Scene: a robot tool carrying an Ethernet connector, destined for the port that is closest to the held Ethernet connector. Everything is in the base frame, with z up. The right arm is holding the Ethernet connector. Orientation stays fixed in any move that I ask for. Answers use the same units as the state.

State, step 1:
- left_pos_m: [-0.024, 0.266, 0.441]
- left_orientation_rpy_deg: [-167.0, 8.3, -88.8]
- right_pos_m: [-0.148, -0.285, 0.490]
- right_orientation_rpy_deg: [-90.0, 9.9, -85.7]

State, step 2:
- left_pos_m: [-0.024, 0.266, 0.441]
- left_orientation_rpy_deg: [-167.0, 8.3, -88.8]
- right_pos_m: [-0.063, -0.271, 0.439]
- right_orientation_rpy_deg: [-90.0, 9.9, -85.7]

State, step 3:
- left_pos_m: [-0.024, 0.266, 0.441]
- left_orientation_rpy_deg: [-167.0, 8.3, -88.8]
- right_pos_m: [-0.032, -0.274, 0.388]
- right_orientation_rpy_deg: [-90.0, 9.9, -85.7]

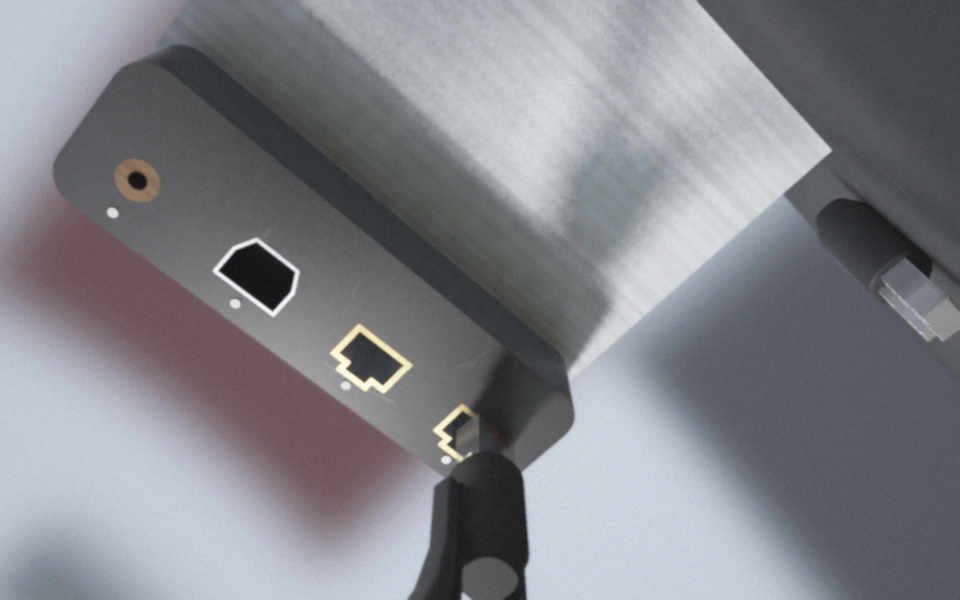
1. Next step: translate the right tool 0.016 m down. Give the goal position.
[-0.032, -0.274, 0.372]
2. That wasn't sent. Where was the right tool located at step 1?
[-0.148, -0.285, 0.490]
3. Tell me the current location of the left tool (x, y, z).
[-0.024, 0.266, 0.441]
